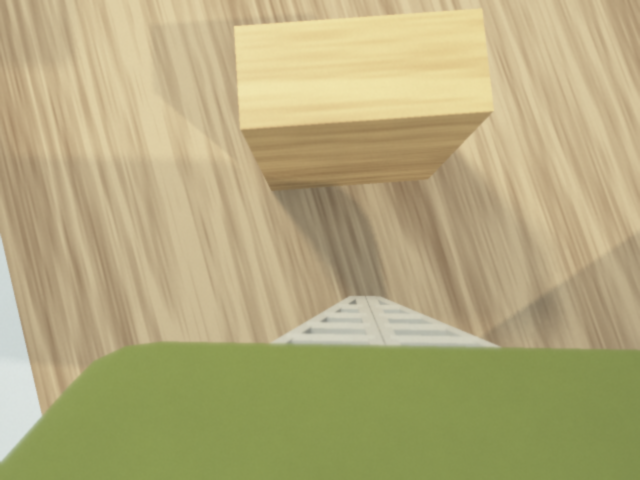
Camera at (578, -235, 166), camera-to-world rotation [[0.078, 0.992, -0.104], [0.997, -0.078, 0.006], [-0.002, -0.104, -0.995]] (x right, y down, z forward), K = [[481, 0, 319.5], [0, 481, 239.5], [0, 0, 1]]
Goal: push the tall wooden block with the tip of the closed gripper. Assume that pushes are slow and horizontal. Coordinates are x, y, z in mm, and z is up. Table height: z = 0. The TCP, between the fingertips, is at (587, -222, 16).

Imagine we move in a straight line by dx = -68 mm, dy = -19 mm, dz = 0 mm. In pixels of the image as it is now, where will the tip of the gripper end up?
(287, 108)

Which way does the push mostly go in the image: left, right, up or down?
up

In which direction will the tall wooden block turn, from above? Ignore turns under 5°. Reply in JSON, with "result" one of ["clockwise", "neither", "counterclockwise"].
{"result": "clockwise"}
